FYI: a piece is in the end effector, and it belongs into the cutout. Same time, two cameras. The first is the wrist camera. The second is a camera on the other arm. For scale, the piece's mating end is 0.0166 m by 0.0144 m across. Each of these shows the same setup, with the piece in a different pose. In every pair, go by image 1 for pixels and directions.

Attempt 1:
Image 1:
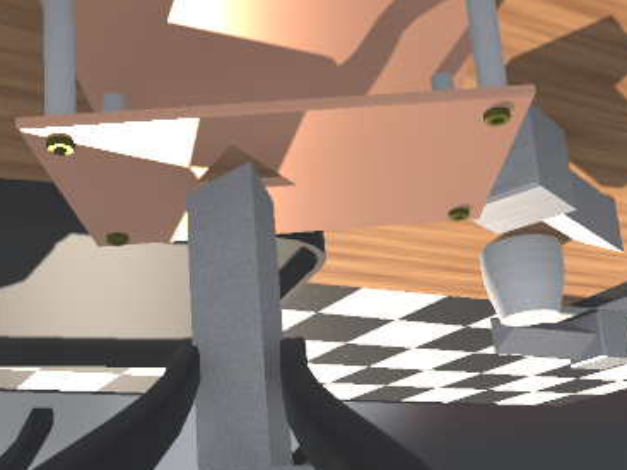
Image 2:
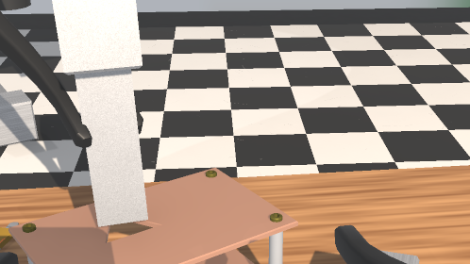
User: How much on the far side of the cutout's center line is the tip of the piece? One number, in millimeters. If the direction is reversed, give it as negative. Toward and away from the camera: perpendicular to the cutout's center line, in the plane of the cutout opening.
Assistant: -2
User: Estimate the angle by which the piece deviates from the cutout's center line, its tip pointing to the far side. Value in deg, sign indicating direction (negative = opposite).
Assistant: 2
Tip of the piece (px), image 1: (236, 186)

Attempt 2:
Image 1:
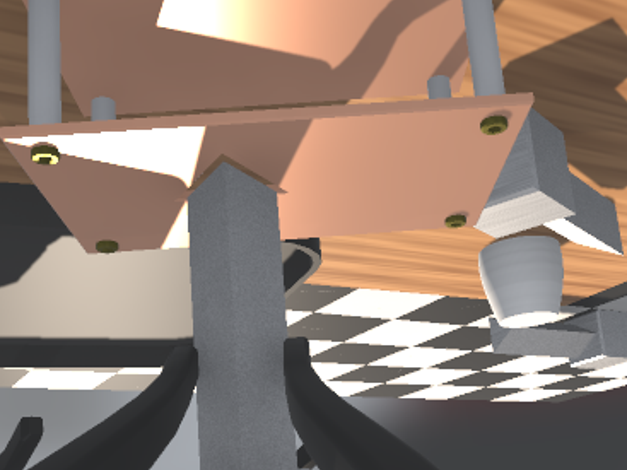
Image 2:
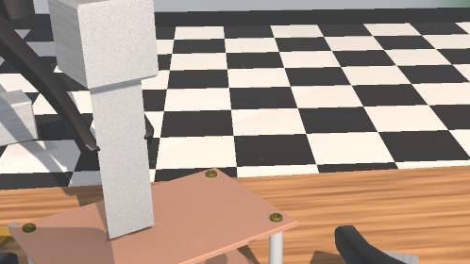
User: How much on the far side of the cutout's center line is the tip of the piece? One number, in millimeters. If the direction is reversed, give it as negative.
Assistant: 0
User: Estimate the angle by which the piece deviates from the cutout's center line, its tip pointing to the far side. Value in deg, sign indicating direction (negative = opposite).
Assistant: 0
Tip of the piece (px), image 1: (229, 184)

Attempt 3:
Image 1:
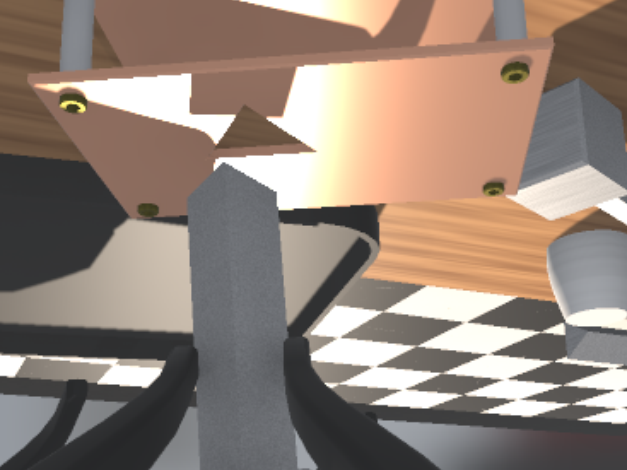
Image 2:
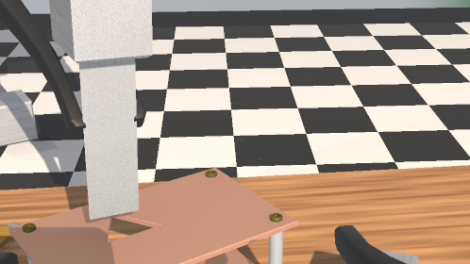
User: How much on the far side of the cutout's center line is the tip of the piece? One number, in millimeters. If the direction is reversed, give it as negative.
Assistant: 1
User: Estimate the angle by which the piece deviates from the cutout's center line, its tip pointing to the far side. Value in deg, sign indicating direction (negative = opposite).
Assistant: -2
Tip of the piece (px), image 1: (229, 184)

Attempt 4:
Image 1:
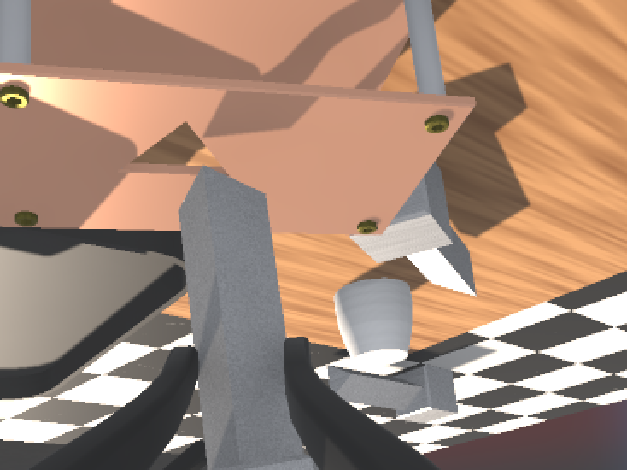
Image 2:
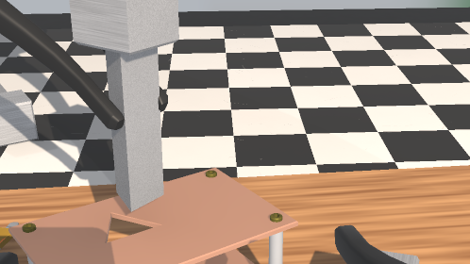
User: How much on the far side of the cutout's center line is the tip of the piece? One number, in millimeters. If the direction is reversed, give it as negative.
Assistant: -1
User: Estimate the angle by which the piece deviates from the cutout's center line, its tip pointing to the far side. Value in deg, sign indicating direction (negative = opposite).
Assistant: 0
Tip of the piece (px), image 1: (215, 190)

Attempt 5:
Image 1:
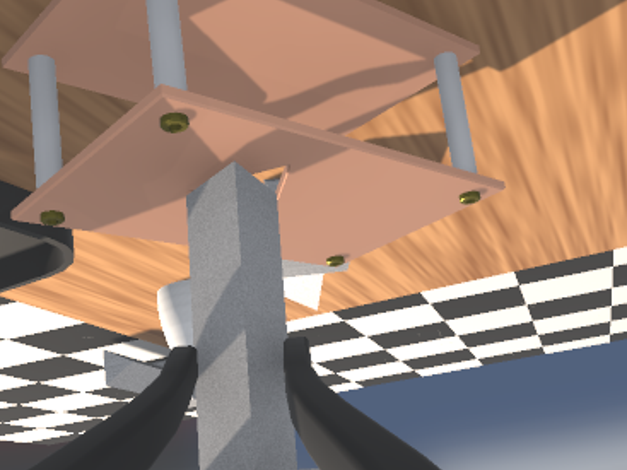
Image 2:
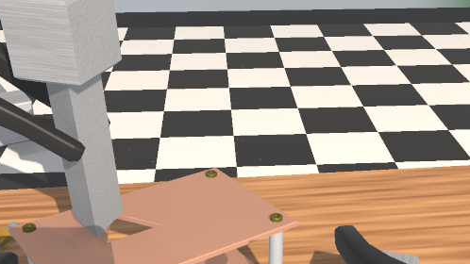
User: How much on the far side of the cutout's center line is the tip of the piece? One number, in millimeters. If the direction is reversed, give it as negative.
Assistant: -9
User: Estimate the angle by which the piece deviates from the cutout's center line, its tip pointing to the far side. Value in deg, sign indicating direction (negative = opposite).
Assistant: 1
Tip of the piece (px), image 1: (232, 184)

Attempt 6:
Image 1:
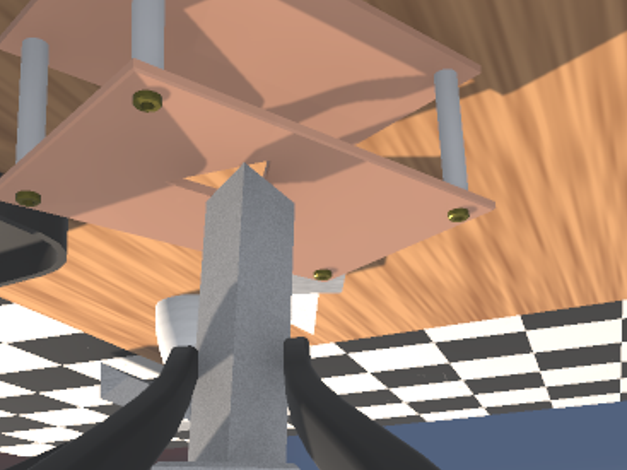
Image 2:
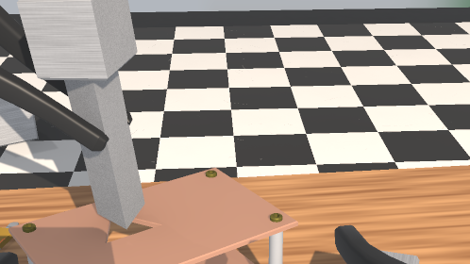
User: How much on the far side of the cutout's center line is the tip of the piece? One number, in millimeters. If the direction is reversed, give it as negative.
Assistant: -3
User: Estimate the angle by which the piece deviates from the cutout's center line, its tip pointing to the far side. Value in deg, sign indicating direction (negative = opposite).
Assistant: 4
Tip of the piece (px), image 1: (248, 189)
